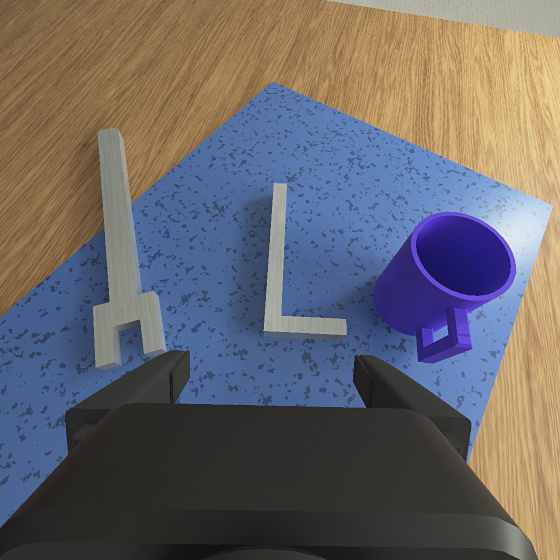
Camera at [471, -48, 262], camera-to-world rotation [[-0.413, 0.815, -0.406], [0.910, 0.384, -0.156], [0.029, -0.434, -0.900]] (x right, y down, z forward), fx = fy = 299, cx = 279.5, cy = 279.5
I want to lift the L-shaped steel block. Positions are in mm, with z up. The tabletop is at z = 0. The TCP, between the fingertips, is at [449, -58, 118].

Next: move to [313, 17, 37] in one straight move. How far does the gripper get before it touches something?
About 92 mm

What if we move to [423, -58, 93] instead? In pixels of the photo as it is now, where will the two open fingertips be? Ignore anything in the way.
[224, 330] and [356, 334]

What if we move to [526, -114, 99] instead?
[0, 476] and [172, 479]

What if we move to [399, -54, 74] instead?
[250, 309] and [366, 312]

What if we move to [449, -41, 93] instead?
[228, 385] and [371, 389]

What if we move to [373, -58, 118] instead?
[260, 241] and [394, 245]

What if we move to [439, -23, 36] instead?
[268, 392] and [375, 395]

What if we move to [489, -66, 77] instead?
[155, 439] and [297, 442]

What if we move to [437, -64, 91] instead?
[202, 349] and [337, 352]
